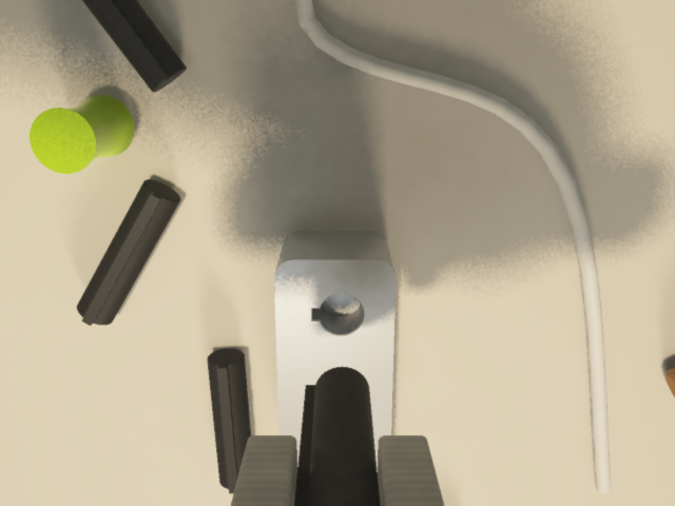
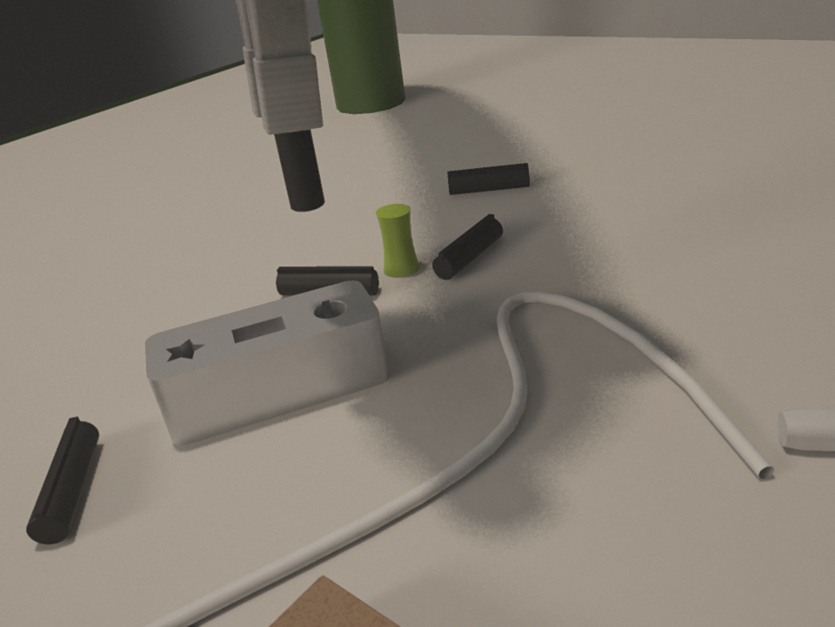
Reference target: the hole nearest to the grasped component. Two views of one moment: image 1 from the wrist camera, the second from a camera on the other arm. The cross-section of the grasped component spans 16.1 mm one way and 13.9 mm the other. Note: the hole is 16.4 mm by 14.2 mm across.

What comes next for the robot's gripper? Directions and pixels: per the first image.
It's lined up and straight, so slide it straight in.
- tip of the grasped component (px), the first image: (342, 390)
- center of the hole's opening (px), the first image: (341, 314)
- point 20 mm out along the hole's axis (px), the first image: (341, 341)
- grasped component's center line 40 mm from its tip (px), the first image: (343, 494)
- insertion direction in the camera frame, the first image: [0.00, -0.30, 0.95]
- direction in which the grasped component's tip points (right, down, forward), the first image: [0.00, -0.30, 0.95]
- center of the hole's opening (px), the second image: (330, 309)
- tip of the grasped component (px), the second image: (308, 205)
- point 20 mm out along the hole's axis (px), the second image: (321, 268)
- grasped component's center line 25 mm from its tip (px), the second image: (295, 144)
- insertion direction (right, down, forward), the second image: [0.12, 0.85, 0.52]
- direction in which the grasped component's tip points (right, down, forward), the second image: [0.12, 0.85, 0.52]
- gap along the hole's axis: 49 mm
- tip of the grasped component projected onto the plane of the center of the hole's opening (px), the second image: (330, 309)
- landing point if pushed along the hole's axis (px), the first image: (341, 314)
